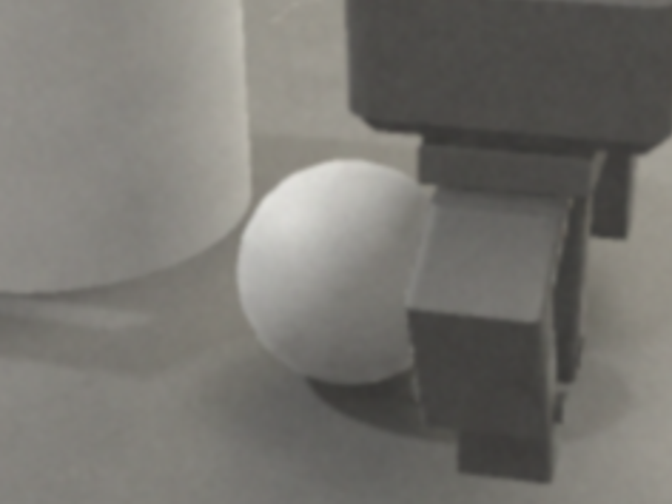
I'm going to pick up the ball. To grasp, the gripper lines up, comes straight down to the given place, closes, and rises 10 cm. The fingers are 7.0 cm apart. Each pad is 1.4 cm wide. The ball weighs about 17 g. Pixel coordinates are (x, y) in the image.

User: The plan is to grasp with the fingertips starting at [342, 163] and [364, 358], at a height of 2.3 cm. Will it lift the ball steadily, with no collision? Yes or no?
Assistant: Yes
